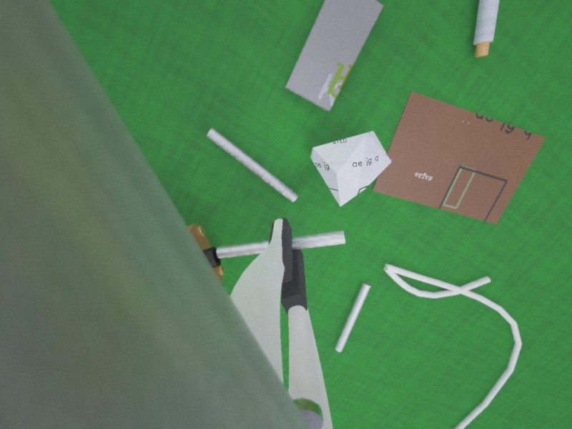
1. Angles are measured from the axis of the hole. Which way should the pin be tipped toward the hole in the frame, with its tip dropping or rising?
dropping

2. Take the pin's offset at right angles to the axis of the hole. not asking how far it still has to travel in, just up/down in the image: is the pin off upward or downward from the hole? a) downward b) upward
b

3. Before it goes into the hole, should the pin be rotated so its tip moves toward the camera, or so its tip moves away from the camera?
It should be rotated so its tip moves toward the camera.

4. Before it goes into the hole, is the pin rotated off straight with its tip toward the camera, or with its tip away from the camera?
It's rotated with its tip away from the camera.

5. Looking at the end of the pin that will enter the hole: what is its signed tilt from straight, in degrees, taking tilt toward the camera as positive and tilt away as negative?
-10.2°
